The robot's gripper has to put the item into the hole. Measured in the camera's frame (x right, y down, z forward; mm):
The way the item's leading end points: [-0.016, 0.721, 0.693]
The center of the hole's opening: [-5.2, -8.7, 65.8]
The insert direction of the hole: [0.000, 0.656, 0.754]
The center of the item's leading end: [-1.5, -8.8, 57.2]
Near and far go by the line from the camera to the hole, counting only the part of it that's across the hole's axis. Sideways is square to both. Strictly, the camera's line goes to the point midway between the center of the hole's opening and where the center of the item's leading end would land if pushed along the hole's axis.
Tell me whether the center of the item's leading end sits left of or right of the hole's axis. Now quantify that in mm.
Right, 3.3 mm

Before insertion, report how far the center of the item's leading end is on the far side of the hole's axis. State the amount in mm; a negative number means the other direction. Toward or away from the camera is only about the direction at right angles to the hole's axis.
-5.8

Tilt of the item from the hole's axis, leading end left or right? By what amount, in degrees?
Left, 1°
